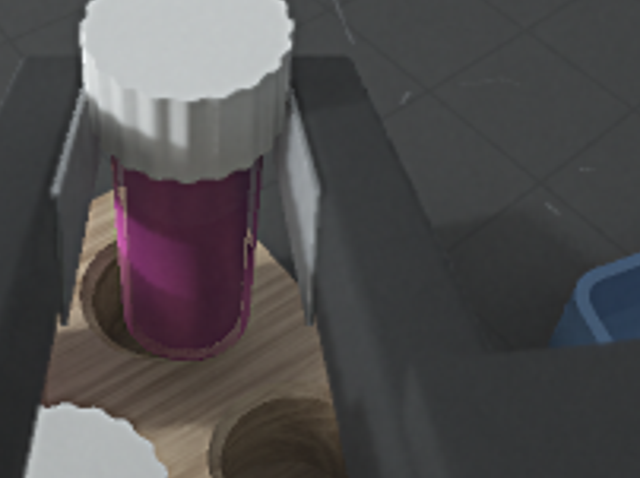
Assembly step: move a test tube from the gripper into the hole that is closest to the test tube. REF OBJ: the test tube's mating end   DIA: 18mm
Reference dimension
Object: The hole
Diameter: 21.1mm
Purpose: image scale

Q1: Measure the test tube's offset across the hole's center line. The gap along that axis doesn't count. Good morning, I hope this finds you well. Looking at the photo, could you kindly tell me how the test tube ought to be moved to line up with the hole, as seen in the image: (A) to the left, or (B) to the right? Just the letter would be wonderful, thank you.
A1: A
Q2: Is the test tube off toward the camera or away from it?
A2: toward
